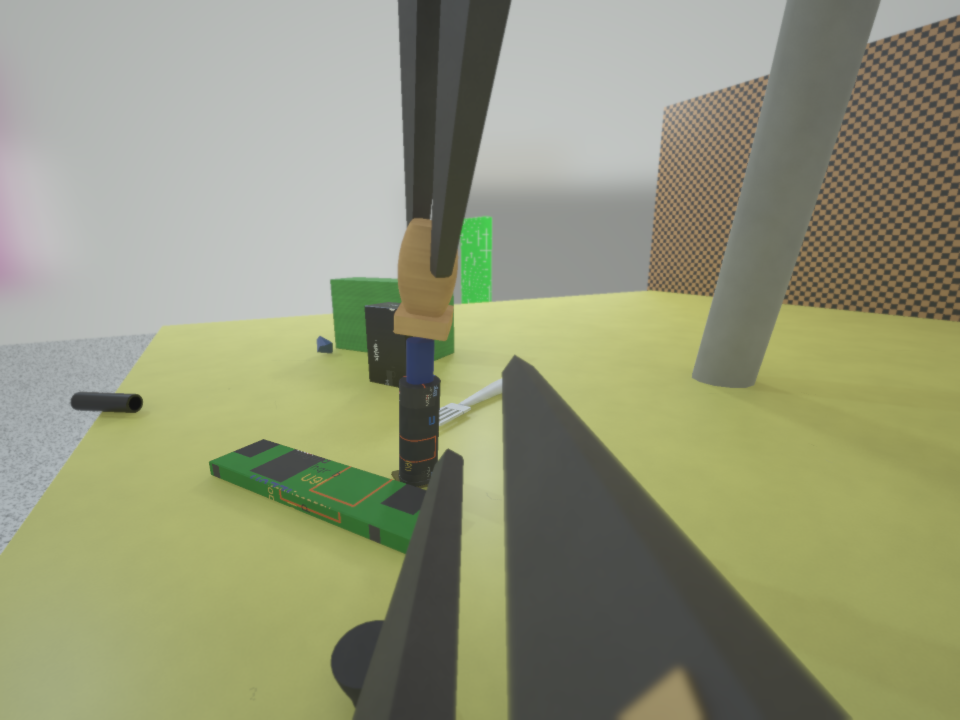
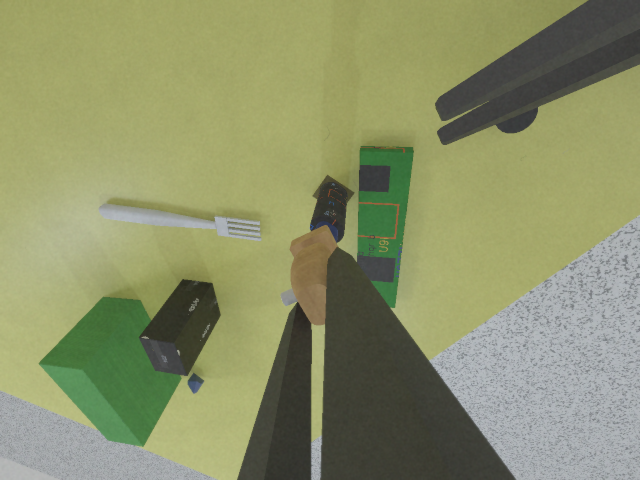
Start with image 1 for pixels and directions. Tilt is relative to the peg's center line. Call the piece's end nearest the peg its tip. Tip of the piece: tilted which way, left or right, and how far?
3° to the left
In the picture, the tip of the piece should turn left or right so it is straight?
right
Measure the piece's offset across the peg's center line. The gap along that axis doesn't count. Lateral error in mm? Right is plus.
1.4 mm
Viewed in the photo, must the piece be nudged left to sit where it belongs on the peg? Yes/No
Yes
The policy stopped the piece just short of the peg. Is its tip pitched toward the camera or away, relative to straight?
Its tip is pitched away from the camera.
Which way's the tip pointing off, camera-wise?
Away from the camera.
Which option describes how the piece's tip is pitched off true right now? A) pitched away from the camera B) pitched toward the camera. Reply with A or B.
A
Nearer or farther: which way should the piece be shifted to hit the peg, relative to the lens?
Nearer
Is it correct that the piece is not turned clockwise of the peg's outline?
No
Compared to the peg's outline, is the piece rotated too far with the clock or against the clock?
with
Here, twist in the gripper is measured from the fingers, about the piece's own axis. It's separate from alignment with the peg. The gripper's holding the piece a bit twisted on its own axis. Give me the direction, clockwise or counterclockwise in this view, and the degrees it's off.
Clockwise, 31°
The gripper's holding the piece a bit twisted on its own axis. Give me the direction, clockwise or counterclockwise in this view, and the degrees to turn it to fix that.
Counterclockwise, 31°
